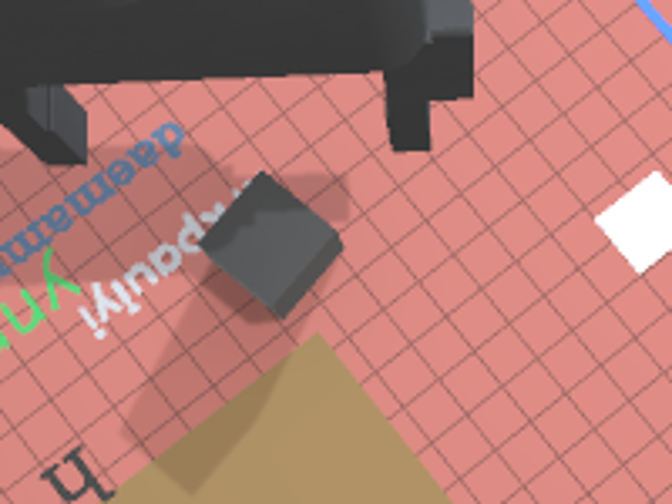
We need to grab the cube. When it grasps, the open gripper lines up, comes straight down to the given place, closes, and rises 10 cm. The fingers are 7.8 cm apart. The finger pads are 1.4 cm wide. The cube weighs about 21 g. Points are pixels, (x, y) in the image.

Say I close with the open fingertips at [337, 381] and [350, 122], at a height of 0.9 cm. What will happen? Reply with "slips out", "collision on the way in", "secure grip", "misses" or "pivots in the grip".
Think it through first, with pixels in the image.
Way in: clear.
The fingers overlap it by 1.9 cm from their tips.
They meet a corner or a slope.
That's too steep for friction to hold.
Answer: slips out
